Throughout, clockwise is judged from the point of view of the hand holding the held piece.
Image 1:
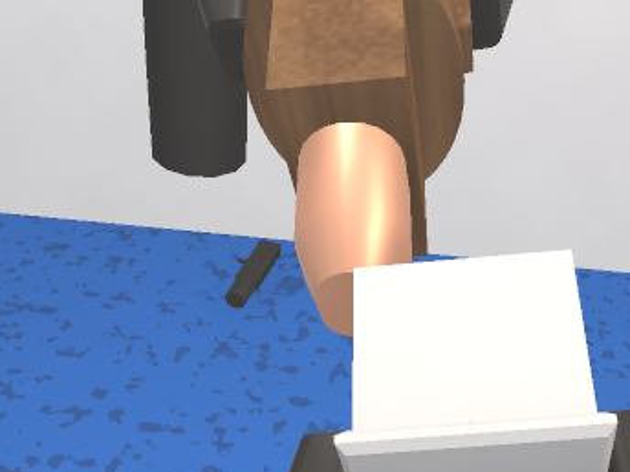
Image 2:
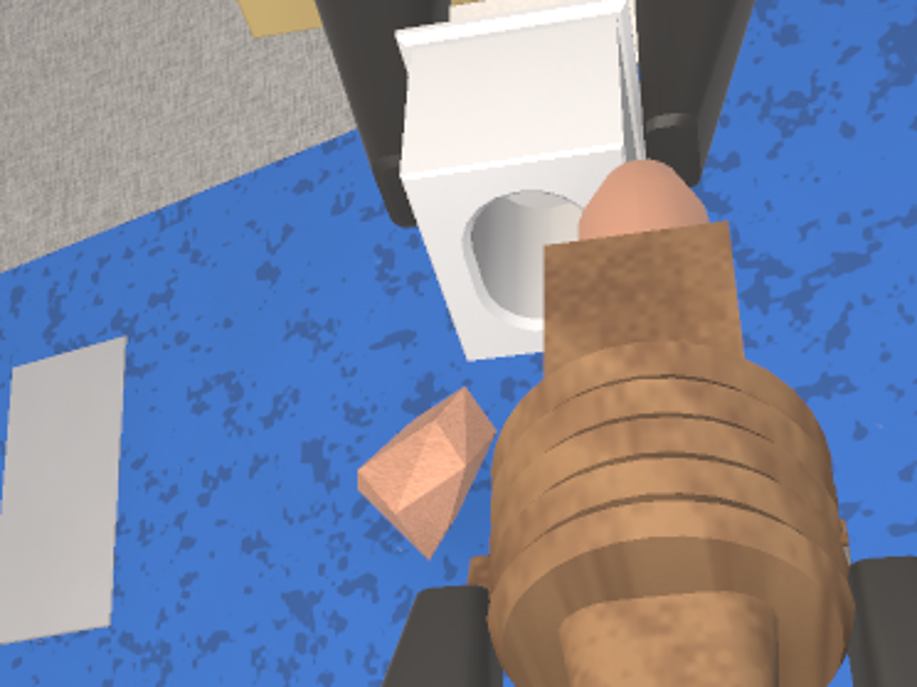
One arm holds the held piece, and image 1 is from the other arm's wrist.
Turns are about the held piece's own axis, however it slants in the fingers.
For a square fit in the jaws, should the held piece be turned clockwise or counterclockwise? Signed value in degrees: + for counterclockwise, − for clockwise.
-3
